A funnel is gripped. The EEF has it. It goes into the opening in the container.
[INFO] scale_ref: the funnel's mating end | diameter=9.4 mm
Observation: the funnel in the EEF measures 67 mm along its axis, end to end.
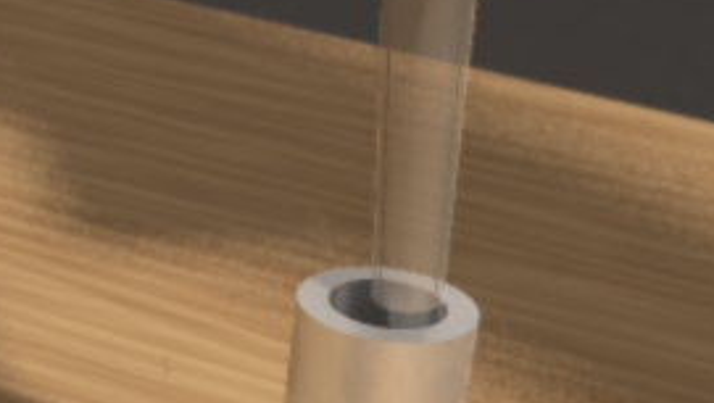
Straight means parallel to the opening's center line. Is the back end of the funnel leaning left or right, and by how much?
Left, 3.6°

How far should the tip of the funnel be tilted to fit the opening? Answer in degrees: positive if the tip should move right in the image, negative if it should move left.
-3.6°

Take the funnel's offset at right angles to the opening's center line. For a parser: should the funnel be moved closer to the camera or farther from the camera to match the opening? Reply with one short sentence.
It should be moved farther from the camera.

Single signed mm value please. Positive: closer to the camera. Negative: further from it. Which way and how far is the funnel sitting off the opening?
2

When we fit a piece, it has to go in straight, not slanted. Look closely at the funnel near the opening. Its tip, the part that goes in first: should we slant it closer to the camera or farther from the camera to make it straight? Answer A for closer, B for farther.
A

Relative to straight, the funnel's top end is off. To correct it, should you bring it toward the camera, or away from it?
away

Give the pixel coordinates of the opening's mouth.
(387, 303)

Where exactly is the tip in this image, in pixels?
(407, 296)

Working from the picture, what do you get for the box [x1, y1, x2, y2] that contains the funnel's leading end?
[372, 281, 443, 312]

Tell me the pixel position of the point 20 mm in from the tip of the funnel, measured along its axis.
(420, 120)

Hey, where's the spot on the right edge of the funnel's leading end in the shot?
(443, 299)

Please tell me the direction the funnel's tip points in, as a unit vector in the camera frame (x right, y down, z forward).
[-0.02, 0.88, 0.48]

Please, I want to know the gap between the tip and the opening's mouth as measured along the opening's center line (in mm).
2

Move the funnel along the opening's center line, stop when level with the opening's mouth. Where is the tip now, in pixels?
(405, 313)

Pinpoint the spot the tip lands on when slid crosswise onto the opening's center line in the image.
(390, 287)
